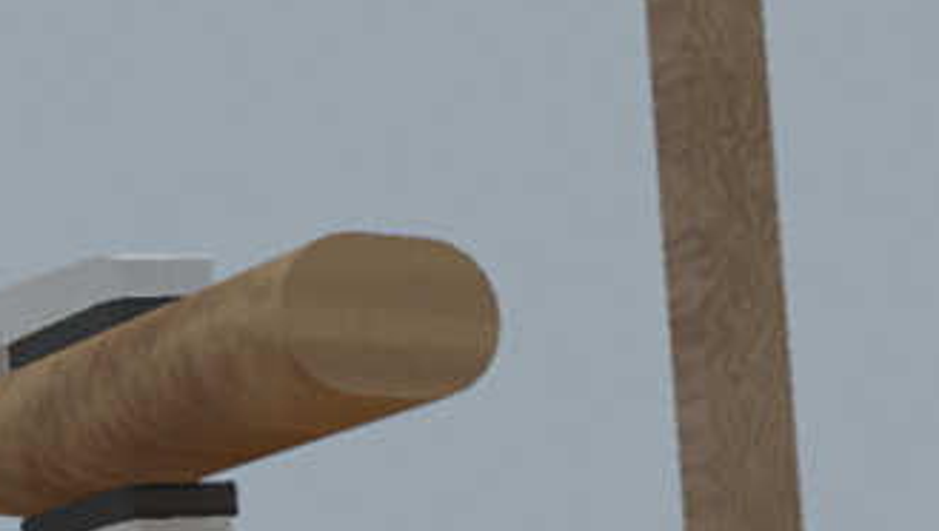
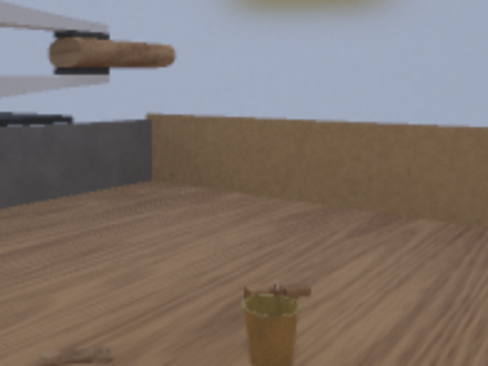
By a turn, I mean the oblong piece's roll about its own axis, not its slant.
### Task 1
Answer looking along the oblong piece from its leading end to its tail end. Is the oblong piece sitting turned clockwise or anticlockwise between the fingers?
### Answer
Clockwise
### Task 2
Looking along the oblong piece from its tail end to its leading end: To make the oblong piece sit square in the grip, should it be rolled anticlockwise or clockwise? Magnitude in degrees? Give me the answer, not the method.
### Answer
Clockwise, 5 degrees
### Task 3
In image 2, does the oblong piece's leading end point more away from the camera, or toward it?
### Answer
Away
